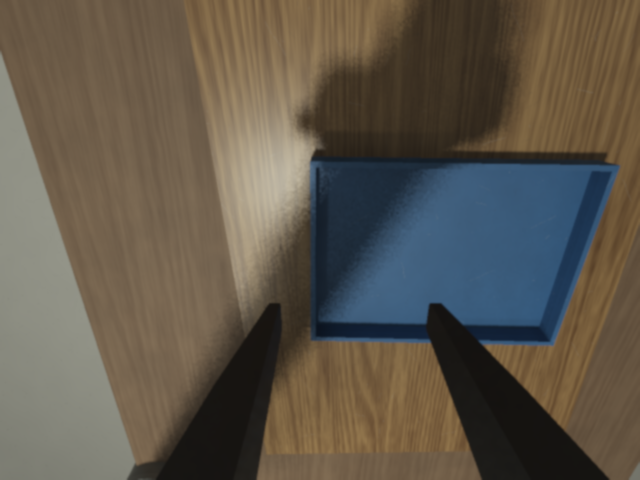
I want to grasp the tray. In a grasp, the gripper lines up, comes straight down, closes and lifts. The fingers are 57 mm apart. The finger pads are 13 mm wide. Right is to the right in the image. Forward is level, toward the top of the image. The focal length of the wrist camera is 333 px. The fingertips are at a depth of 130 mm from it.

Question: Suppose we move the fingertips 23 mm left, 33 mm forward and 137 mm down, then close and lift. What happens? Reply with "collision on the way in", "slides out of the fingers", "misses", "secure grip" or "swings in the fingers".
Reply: collision on the way in

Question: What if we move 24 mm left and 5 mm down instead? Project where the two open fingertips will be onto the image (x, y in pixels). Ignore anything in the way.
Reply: (225, 306) and (365, 306)

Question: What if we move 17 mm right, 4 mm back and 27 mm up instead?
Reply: (324, 377) and (503, 378)

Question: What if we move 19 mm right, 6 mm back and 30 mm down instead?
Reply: (328, 287) and (447, 286)

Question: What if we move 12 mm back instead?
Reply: (282, 340) and (423, 340)
